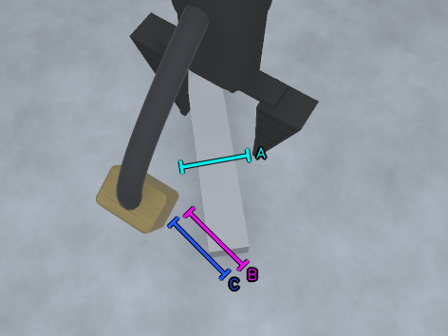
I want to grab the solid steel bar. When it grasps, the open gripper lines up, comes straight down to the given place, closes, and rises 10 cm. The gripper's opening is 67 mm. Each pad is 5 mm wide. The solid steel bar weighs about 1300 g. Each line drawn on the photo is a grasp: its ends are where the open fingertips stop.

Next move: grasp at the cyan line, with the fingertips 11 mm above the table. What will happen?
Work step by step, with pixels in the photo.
Open fingertips: [181, 167] and [248, 155]
Way in: clear.
The fingers overlap it by 13 mm from their tips.
Width at the pads: 36 mm
Once gripped, the pads press on it head-on.
Weight: about 1300 g
Center of mass: [215, 159], 1 mm horizontally from the middle of where it's gripped
The pads can hold that.
Answer: It's held firmly, and lifts cleanly.
